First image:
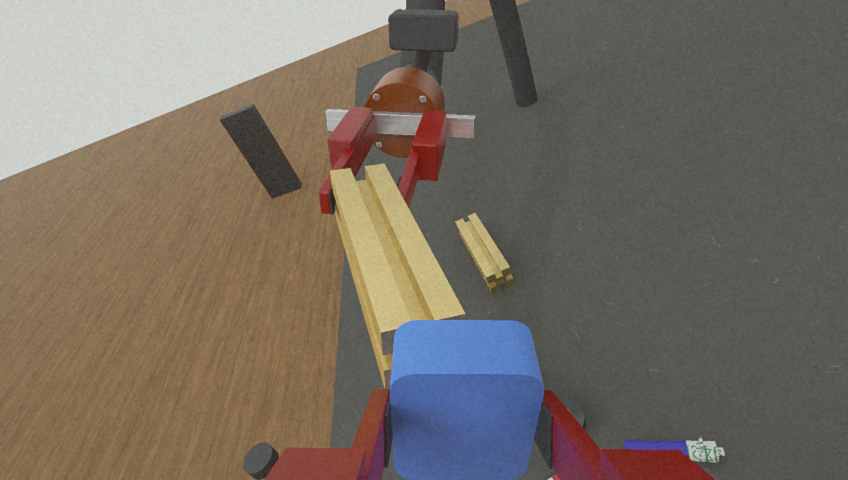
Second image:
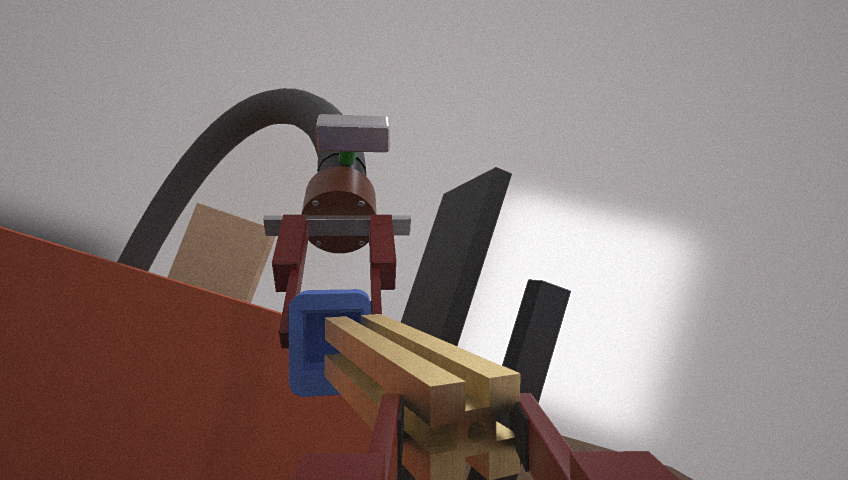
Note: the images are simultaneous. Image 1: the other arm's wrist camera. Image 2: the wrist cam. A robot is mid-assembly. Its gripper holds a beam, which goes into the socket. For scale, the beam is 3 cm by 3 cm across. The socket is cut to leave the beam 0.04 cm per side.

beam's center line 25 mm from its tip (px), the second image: (368, 354)
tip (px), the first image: (424, 353)
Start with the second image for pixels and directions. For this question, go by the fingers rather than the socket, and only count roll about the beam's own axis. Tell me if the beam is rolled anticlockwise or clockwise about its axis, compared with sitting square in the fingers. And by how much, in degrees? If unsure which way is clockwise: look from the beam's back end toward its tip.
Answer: 0°
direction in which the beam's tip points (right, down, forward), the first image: [0.30, 0.54, -0.79]
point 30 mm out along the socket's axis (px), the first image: (454, 313)
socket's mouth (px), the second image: (331, 341)
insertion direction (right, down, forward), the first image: [0.00, 0.57, -0.82]
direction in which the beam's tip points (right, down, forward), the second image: [-0.43, 0.00, 0.90]
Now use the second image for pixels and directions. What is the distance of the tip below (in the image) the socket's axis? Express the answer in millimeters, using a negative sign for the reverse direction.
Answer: -0.2
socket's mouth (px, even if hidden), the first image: (458, 374)
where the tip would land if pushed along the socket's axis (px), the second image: (353, 340)
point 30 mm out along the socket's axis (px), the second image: (327, 354)
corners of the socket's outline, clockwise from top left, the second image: (302, 314), (360, 312), (360, 369), (302, 371)
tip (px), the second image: (353, 344)
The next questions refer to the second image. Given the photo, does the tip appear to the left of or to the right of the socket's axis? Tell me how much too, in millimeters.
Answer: 11.7 mm right
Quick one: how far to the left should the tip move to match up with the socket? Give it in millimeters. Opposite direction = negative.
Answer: 11.7
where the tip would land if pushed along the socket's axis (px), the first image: (424, 374)
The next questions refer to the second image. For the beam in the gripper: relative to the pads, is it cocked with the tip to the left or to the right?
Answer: left
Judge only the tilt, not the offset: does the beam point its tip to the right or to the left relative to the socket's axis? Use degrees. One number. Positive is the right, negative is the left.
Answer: -17
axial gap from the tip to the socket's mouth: 9.3 mm
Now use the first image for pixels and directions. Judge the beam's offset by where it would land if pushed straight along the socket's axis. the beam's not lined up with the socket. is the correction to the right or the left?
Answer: to the right
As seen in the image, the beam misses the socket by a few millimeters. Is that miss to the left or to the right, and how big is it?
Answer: To the left, 11.6 mm
